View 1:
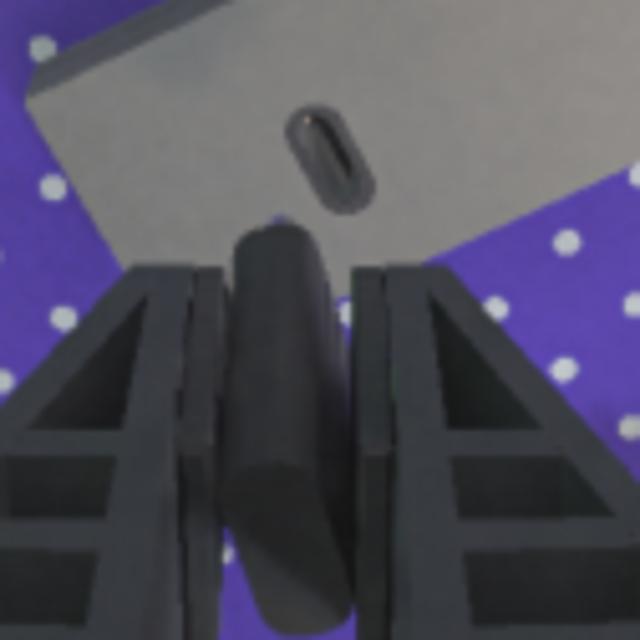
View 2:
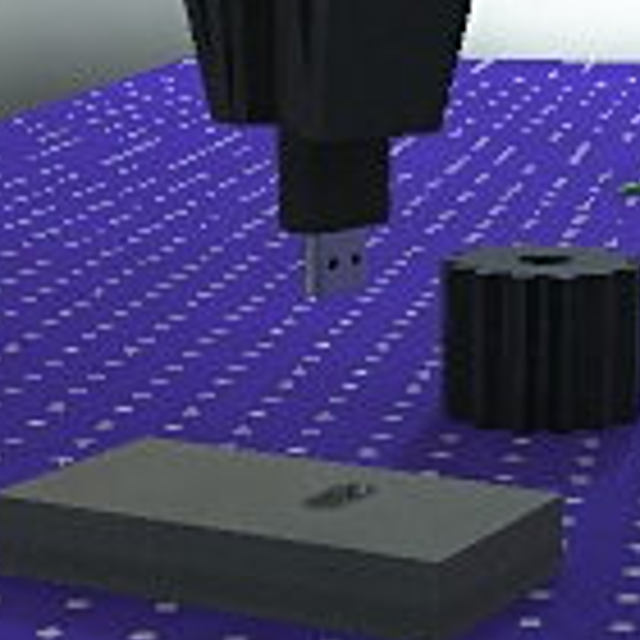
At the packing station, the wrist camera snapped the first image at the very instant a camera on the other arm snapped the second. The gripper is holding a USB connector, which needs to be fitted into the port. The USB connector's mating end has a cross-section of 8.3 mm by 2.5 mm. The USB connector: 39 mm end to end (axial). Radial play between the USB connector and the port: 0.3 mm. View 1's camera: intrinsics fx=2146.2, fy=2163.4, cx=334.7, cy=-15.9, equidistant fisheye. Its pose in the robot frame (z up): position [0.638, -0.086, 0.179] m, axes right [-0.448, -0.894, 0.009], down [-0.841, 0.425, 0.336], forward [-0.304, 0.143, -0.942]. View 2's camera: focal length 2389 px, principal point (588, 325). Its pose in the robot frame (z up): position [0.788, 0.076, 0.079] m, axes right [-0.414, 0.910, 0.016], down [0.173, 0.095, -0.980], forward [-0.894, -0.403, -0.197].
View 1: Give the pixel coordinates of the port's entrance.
(330, 160)
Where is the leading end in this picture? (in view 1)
(293, 260)
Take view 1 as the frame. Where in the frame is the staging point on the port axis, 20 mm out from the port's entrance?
(332, 265)
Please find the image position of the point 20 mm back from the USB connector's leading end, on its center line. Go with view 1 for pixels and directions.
(290, 394)
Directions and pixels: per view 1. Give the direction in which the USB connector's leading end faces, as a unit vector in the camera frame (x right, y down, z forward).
[-0.01, -0.34, 0.94]
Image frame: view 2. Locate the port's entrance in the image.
(339, 496)
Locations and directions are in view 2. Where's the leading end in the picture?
(335, 290)
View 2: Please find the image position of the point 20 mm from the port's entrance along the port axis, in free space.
(338, 317)
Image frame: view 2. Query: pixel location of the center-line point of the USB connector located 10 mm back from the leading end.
(335, 197)
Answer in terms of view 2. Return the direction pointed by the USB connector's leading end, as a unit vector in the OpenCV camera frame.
[-0.02, 0.98, 0.20]
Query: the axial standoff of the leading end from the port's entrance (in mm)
23.6 mm
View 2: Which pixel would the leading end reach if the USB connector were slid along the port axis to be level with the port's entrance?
(336, 505)
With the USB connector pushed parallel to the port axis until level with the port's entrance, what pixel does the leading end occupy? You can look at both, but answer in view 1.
(295, 135)
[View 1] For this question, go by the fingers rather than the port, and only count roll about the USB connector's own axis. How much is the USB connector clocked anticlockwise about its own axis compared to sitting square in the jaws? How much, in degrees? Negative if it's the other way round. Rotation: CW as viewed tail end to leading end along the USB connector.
15
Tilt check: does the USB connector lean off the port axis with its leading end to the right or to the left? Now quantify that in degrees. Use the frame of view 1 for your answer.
0 degrees
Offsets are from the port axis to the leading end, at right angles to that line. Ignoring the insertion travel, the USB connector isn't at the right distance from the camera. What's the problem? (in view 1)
It's too close to the camera.
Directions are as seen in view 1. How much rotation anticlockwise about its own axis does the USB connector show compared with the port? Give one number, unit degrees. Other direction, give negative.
-11
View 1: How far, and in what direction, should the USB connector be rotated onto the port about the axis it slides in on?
11 degrees counterclockwise
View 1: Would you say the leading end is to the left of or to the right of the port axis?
left
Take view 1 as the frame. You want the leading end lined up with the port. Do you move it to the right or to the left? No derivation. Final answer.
right
